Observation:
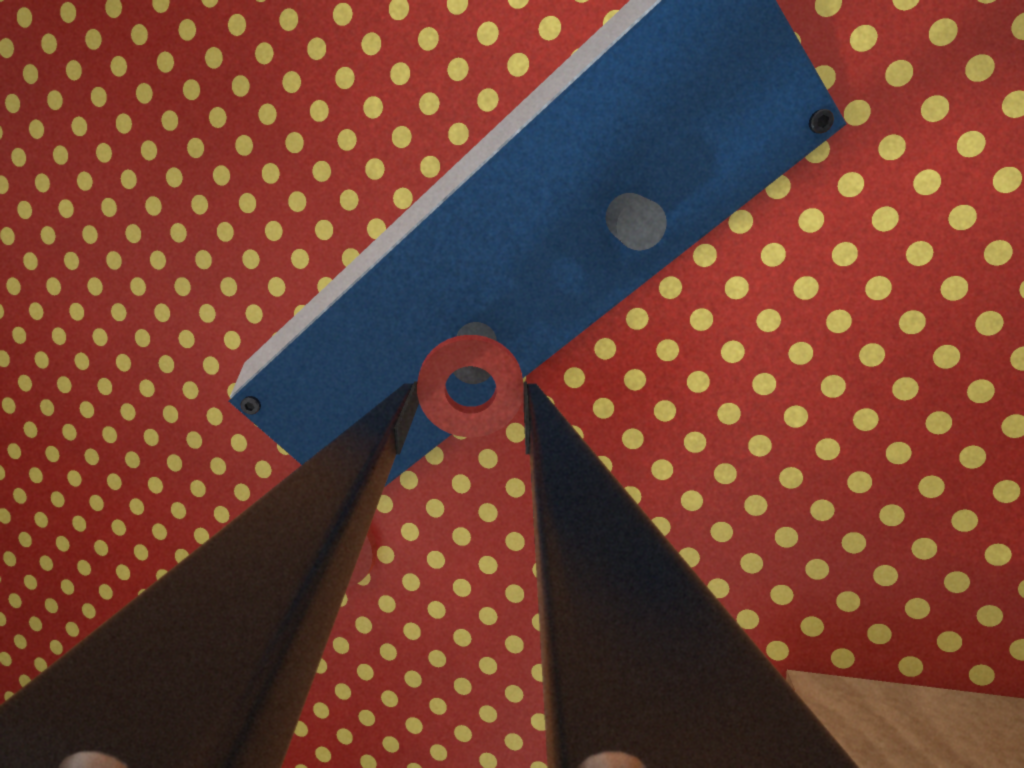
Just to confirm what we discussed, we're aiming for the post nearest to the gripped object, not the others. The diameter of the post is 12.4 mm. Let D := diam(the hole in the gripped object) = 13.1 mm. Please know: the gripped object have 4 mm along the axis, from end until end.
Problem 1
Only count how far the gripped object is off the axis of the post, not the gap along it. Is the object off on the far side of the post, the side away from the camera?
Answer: Yes
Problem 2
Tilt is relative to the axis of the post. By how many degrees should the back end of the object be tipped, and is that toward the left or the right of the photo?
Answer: 3°, toward the left.
